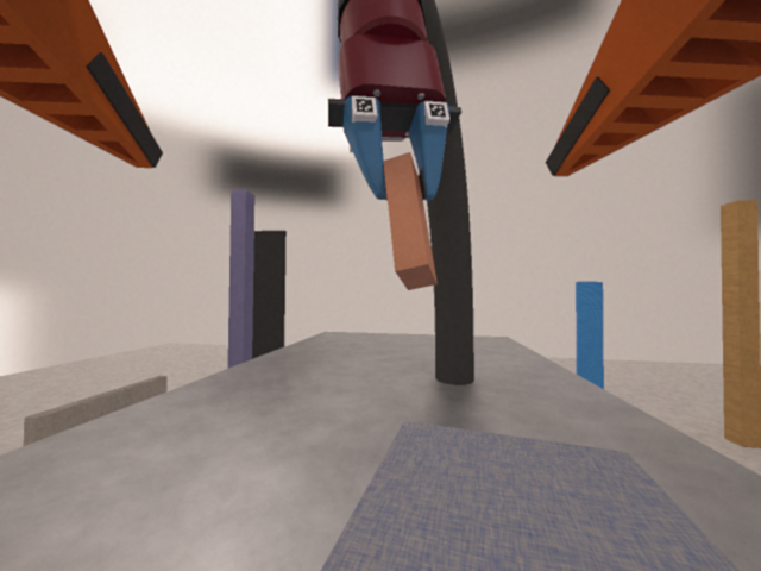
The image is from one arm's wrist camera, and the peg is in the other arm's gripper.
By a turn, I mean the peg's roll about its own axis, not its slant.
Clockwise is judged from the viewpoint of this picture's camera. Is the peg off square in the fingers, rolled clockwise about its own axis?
No
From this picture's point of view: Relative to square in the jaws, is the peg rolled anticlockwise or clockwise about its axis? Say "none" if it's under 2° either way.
Anticlockwise
